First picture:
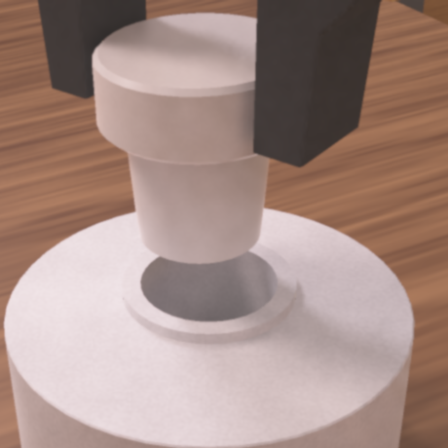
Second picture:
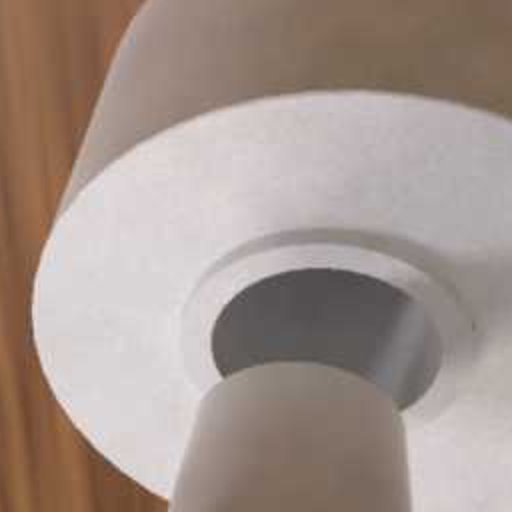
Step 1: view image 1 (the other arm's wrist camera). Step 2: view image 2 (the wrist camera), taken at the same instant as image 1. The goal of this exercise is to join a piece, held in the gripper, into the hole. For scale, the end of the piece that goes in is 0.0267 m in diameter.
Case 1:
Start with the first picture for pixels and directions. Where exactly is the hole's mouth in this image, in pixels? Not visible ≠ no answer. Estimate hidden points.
(208, 280)
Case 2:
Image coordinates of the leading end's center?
(199, 230)
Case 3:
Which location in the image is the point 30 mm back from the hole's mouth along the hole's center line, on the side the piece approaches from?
(207, 147)
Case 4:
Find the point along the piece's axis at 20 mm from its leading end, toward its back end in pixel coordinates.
(198, 138)
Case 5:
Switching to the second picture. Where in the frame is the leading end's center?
(299, 435)
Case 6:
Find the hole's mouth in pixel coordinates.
(326, 351)
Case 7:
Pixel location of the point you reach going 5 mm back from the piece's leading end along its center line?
(295, 476)
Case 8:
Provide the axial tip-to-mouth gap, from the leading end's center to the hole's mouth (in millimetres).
11
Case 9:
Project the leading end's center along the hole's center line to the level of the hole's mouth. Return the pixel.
(307, 354)
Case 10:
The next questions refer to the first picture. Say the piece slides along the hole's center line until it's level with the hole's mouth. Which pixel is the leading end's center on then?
(200, 276)
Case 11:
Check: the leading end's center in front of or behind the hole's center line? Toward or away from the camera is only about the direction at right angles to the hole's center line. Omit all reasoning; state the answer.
behind
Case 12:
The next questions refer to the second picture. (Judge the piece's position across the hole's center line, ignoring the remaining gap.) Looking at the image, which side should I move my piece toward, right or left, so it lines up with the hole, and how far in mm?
Right, 2 mm
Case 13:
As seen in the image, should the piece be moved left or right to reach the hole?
Right
